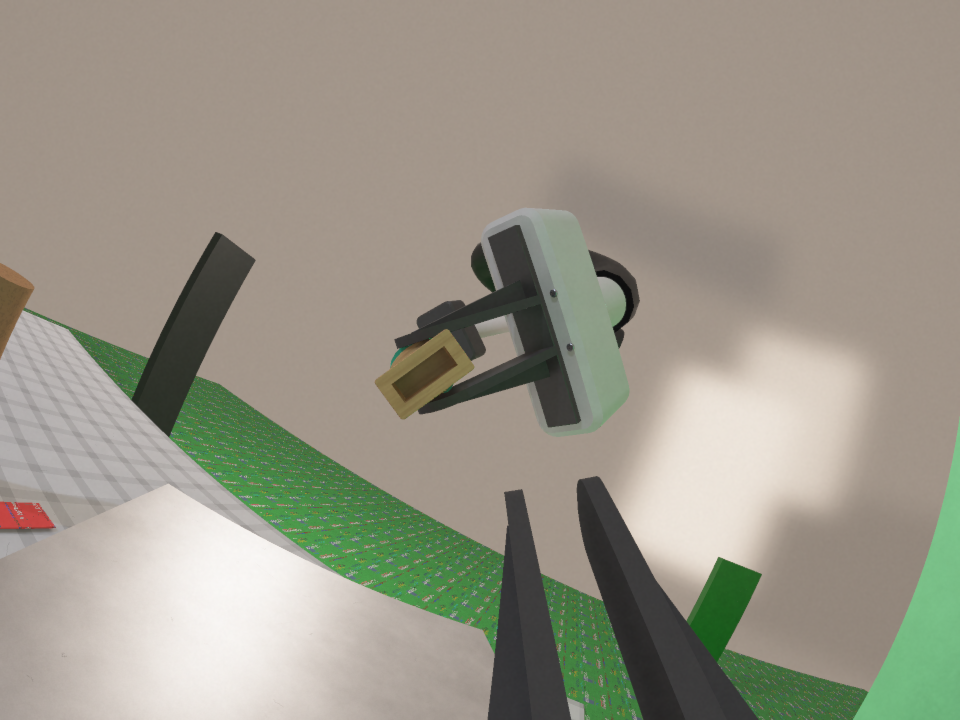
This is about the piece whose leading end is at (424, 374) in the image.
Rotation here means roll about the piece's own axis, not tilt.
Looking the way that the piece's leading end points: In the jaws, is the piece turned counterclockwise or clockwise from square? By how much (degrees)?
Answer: Clockwise, 18°
